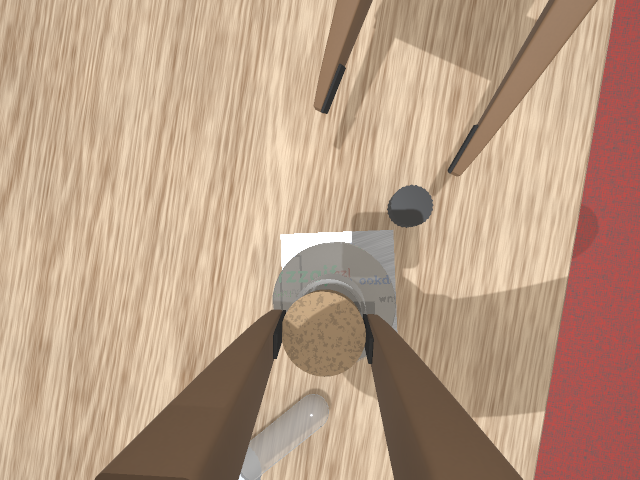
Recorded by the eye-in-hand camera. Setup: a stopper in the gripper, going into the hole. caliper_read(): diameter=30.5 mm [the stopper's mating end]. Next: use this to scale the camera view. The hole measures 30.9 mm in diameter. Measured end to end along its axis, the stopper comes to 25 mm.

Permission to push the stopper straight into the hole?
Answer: Yes. It's lined up and straight, so push it straight in.

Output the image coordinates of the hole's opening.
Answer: [328, 316]

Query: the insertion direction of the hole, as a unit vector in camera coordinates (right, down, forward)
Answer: [0.10, 0.00, 0.99]

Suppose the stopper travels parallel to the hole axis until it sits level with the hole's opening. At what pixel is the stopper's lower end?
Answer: [328, 316]

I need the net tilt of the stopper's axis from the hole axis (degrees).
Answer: 0°
